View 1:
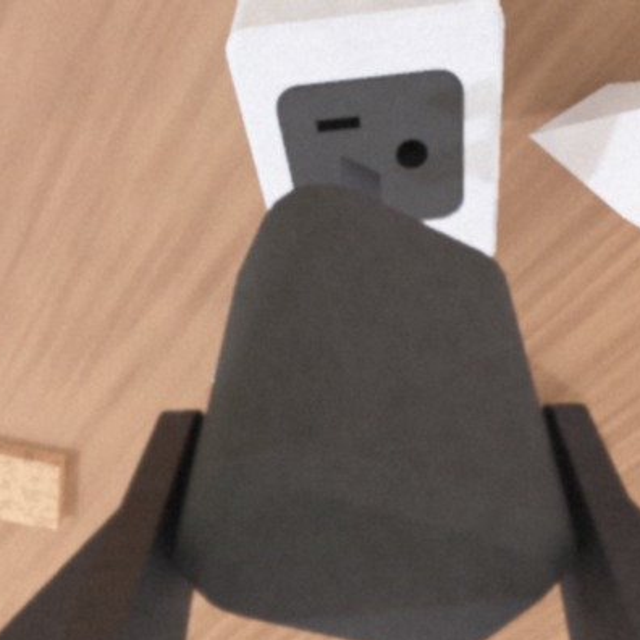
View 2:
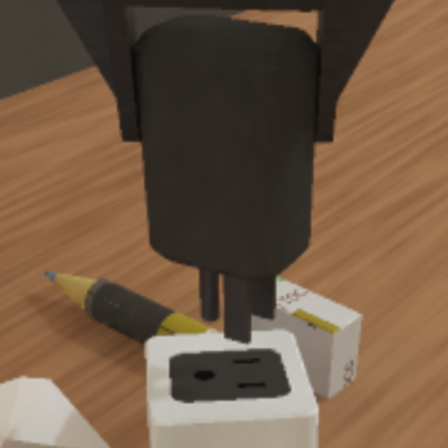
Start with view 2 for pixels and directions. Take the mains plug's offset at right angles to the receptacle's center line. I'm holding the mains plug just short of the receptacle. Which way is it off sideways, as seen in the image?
Right.
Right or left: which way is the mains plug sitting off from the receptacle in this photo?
right
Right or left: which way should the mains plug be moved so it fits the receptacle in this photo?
left
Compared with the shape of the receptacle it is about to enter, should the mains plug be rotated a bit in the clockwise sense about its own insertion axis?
No
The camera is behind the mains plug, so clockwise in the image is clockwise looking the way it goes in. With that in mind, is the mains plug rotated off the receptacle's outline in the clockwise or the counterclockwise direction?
It's rotated off in the clockwise direction.
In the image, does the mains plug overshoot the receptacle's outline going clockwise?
Yes.
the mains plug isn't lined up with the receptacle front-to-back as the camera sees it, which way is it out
back, away from the camera
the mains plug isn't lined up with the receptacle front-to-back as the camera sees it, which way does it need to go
forward, toward the camera
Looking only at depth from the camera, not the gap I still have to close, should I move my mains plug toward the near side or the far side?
Toward the near side.
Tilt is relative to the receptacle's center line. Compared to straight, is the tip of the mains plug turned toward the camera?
No
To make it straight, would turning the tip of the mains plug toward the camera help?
Yes
